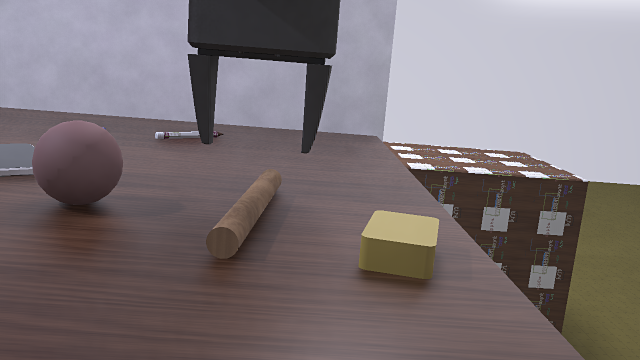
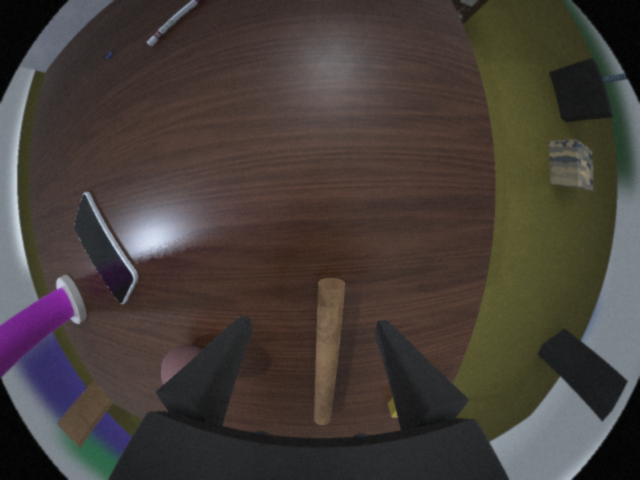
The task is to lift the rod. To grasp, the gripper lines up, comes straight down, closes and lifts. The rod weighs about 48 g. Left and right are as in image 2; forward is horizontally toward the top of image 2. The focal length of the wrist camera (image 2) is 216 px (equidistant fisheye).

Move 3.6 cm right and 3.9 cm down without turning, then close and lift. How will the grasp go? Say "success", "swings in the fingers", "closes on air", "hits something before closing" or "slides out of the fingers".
success

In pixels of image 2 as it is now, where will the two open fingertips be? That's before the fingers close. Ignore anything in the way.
(305, 300) and (403, 299)

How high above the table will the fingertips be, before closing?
0.7 cm

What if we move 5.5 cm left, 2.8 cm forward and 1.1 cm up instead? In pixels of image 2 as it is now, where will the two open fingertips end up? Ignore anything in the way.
(171, 292) and (294, 305)

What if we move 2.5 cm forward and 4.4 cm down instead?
(262, 270) and (366, 273)
